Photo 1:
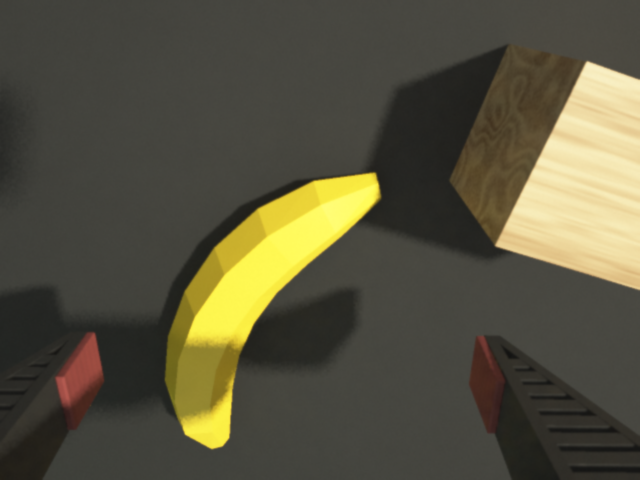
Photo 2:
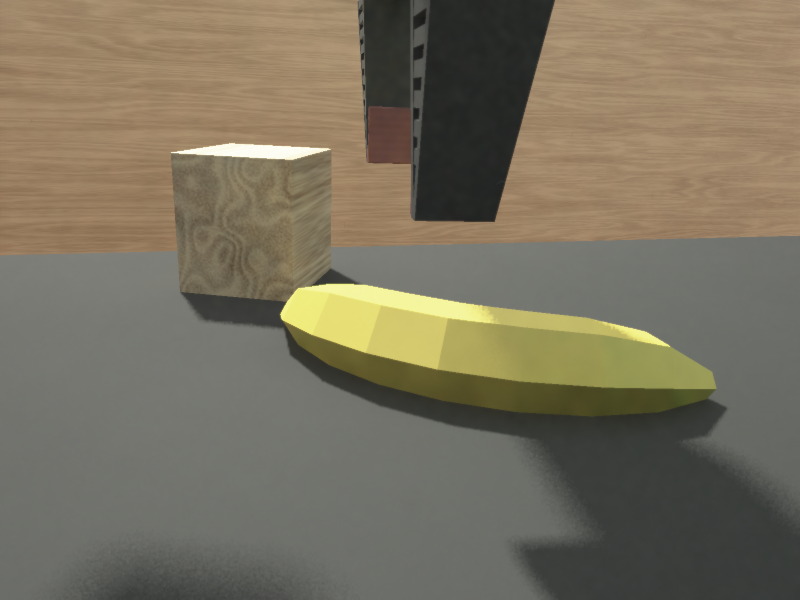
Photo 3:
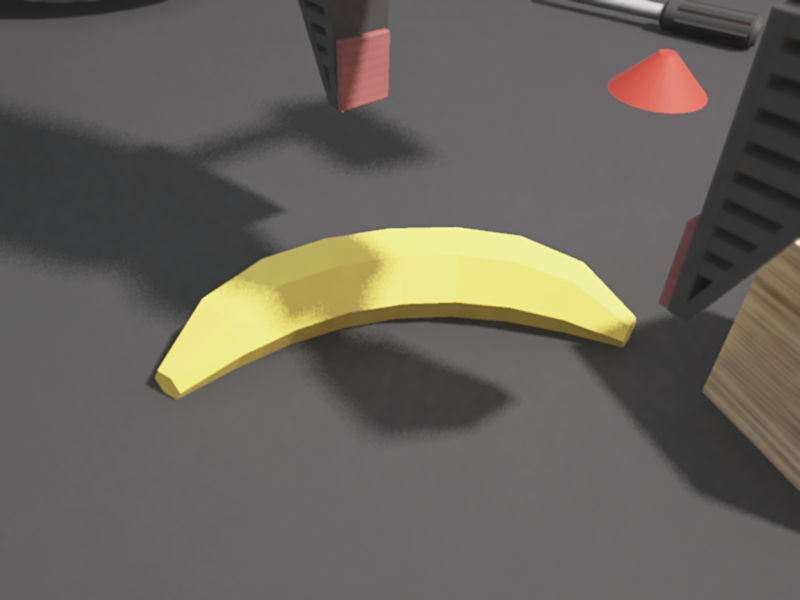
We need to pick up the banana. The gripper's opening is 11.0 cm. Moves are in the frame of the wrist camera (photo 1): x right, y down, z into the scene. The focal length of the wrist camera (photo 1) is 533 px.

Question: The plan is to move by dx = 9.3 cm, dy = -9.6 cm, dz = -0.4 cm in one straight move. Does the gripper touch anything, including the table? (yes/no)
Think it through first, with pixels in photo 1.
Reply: Path of the gripper's tip: [285, 358] to [607, 30]
Height above the table: 5.6 cm to 2.0 cm
After 3.0 cm, a finger hits the block at [599, 275].
Answer: yes
